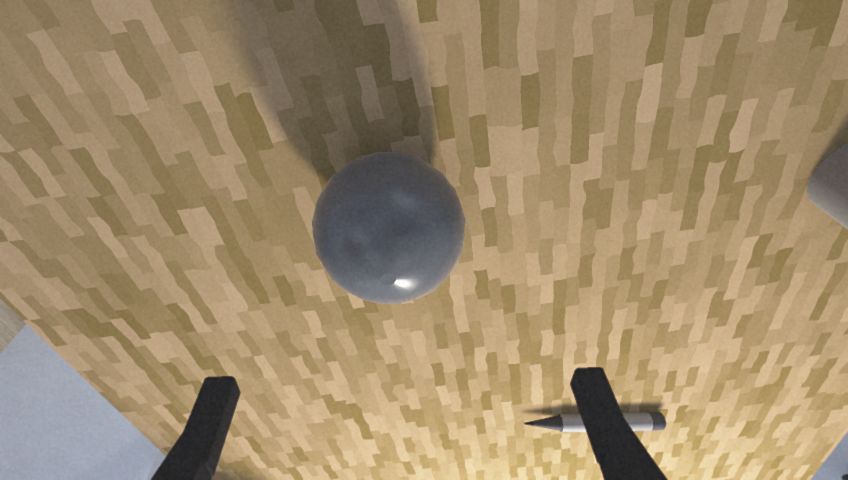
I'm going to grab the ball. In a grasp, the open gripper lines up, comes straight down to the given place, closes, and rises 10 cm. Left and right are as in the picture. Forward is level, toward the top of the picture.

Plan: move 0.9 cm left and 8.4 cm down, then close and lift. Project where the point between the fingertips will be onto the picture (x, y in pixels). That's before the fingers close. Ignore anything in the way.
(384, 209)

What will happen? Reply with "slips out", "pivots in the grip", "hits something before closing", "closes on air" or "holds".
slips out

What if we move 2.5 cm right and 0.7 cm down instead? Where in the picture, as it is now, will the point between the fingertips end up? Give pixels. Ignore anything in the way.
(496, 355)

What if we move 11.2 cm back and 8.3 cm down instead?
(410, 374)
